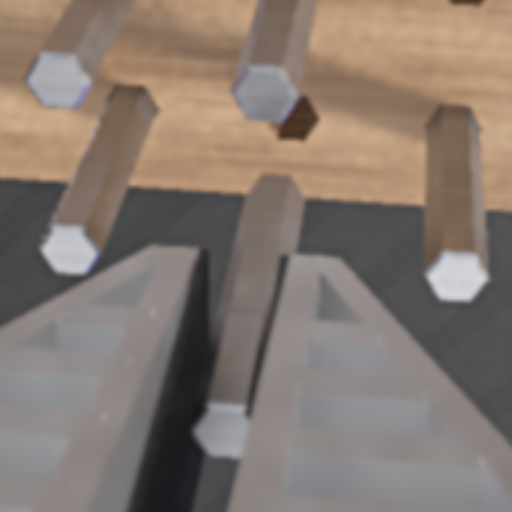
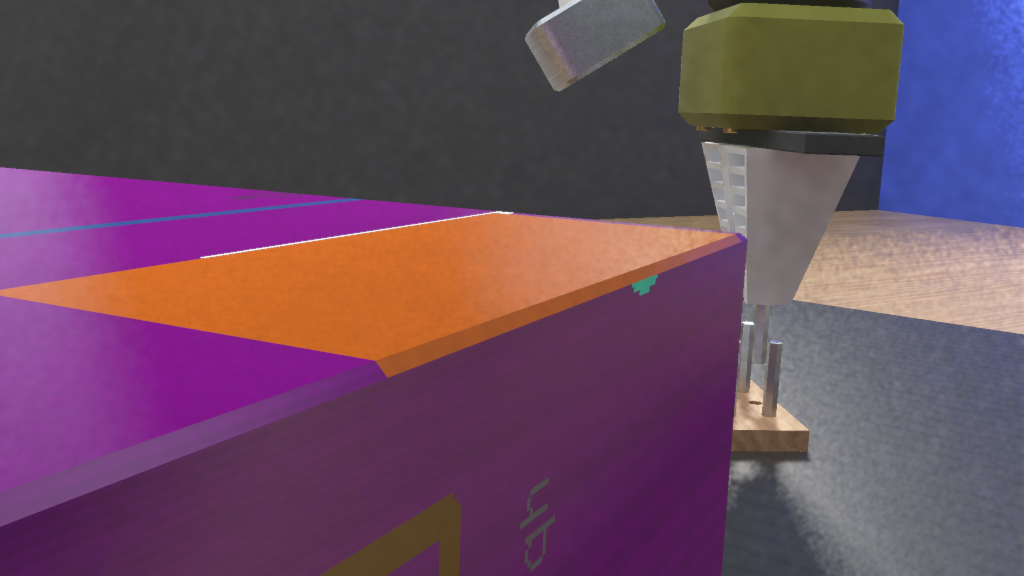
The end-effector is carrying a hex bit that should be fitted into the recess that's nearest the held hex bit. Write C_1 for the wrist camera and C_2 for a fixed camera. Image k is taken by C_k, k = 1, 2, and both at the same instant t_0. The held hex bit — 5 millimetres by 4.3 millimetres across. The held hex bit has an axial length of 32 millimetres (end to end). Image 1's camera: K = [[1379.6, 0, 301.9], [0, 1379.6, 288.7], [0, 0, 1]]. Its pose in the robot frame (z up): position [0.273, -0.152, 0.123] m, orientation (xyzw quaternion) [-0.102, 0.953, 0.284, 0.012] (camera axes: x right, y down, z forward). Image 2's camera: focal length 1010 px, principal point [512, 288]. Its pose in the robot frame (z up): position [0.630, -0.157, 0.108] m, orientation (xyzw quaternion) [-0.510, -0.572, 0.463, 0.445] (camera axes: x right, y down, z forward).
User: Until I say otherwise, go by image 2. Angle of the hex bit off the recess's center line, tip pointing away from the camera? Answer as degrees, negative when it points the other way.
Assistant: 0
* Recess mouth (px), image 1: [291, 117]
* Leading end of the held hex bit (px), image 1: [275, 195]
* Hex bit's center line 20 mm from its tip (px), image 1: [248, 328]
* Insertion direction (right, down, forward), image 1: [0.08, -0.54, 0.84]
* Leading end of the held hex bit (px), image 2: [758, 362]
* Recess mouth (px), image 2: [755, 402]
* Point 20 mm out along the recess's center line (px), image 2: [759, 348]
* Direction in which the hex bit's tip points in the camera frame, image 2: [-0.03, 0.98, 0.18]
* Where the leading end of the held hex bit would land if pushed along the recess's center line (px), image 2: [755, 402]
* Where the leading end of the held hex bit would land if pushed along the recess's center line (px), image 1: [291, 118]
